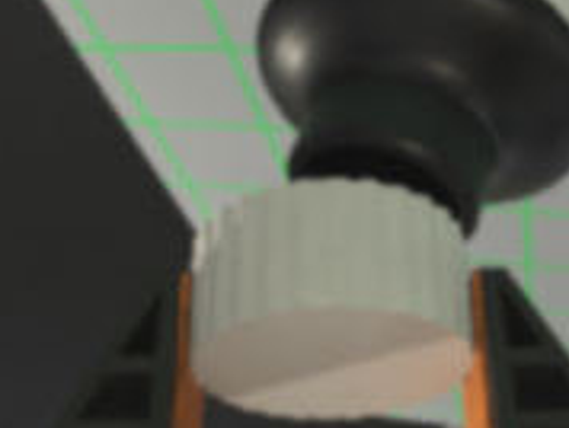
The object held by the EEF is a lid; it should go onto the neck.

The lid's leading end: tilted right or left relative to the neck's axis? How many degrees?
20 degrees left

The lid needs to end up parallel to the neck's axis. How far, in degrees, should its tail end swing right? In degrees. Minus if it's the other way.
-20

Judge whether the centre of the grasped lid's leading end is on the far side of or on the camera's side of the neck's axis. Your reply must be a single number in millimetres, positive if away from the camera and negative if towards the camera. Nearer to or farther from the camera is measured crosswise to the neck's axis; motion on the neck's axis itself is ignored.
-6

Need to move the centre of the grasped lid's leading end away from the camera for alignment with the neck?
Yes

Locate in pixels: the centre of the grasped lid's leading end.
x=329, y=254

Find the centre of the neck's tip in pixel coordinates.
x=379, y=199

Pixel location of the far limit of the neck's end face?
x=360, y=244

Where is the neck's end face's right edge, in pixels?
x=470, y=235

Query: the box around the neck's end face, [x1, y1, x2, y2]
[288, 134, 473, 256]

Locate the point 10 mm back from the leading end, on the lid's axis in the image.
x=331, y=322

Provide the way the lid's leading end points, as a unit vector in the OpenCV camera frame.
[-0.03, -0.89, 0.46]

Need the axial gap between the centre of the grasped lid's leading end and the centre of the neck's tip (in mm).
15

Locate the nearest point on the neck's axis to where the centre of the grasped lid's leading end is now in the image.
x=346, y=284

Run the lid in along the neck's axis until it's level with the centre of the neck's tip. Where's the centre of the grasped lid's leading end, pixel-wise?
x=365, y=167

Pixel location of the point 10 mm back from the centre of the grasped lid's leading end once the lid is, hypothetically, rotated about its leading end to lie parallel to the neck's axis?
x=304, y=317
